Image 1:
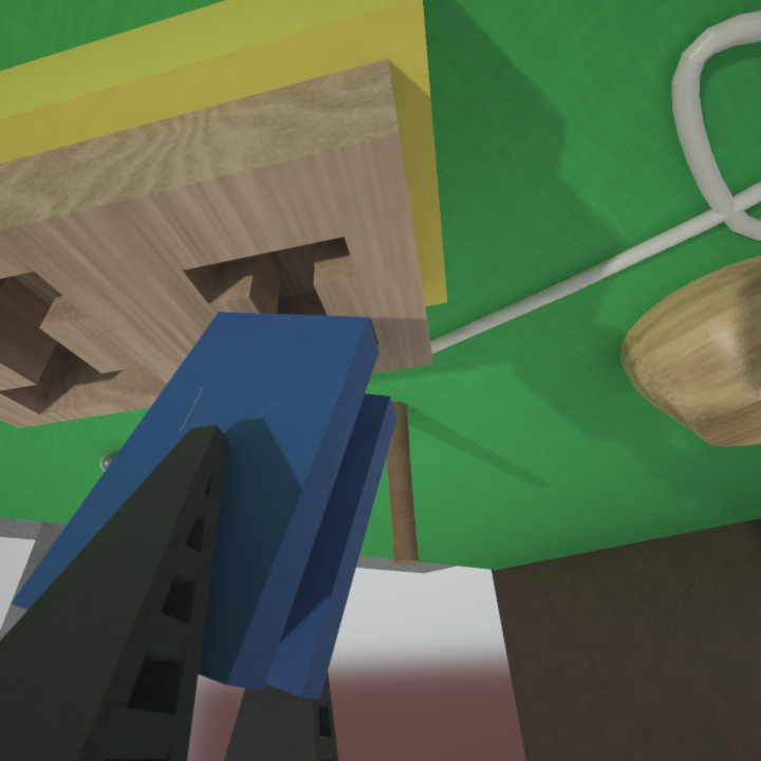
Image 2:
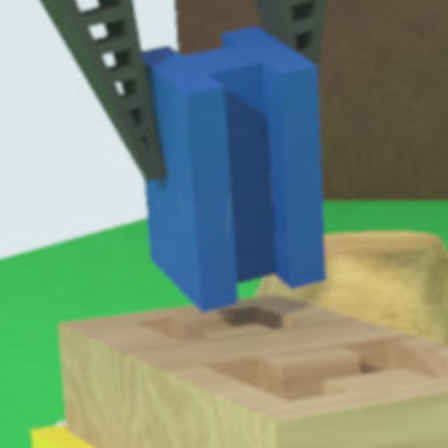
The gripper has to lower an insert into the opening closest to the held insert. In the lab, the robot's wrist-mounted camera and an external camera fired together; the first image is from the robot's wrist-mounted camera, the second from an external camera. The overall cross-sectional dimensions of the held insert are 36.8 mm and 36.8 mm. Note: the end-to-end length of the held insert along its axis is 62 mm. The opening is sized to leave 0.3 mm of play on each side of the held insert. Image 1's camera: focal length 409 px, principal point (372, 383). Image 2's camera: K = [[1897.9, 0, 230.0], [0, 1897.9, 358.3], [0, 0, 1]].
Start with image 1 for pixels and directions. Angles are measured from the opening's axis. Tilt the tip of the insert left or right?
Left
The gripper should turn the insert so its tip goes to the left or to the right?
So the tip goes to the left.
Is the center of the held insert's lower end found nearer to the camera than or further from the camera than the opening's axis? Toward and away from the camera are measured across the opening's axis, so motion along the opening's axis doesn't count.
further
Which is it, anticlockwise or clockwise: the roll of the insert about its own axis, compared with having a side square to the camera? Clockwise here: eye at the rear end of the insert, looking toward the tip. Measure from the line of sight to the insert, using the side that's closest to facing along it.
anticlockwise
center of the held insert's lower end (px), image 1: (314, 370)
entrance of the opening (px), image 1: (292, 312)
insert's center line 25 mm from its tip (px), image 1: (274, 458)
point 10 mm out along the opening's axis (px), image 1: (289, 343)
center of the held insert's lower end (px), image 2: (237, 270)
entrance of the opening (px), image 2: (220, 323)
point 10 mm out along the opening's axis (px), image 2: (217, 287)
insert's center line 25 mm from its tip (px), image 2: (231, 187)
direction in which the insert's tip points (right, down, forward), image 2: [0.06, 0.87, 0.48]
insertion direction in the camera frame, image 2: [0.06, 0.98, 0.19]
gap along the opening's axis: 13.4 mm
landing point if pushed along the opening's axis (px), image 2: (240, 317)
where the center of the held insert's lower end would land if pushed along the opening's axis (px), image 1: (316, 328)
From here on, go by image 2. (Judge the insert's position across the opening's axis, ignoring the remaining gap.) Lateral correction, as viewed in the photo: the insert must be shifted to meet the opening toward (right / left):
Left
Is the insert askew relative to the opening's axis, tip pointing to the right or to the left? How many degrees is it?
0°
